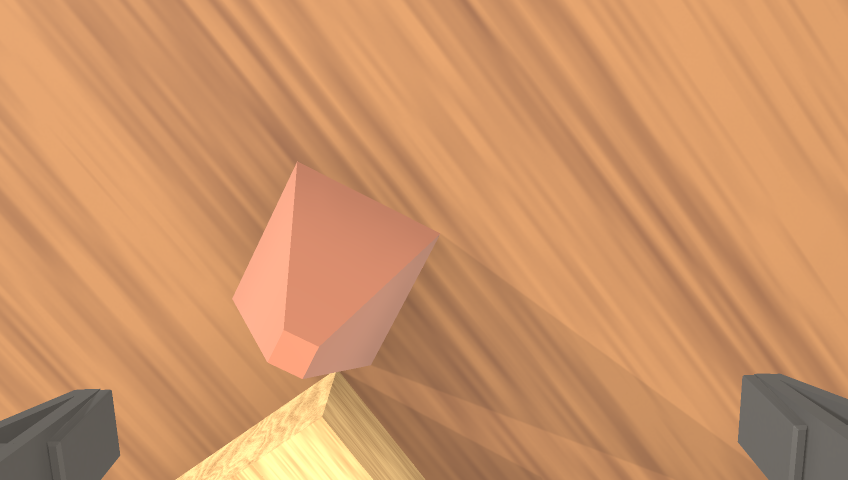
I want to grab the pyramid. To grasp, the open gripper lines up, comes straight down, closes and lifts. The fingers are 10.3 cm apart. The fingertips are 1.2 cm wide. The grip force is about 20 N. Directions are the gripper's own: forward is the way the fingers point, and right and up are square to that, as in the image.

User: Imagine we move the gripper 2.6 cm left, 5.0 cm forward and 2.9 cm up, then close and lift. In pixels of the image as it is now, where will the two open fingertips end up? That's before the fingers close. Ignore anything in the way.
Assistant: [75, 203] and [537, 190]

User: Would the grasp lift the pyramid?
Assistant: No

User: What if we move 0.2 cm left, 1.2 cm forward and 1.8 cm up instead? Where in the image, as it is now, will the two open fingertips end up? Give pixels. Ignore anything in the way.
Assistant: [118, 300] and [705, 285]

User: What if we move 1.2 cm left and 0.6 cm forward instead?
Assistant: [60, 408] and [654, 395]

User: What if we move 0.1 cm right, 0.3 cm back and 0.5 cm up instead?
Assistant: [111, 399] and [753, 384]

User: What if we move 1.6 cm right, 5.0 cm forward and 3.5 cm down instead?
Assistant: [282, 460] and [711, 451]

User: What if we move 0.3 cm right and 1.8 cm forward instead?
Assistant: [172, 378] and [718, 366]
